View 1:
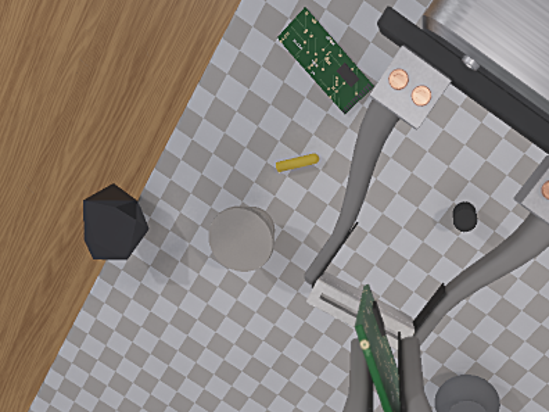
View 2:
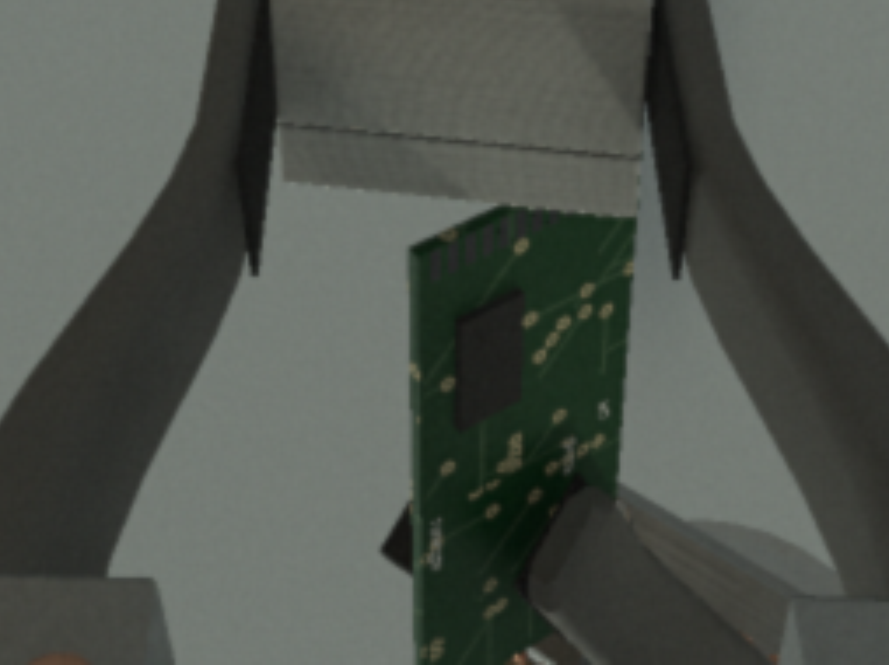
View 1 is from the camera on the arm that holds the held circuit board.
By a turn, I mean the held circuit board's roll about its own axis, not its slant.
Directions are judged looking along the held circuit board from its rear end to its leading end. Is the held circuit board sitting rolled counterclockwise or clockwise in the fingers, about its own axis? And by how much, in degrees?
counterclockwise, 17°
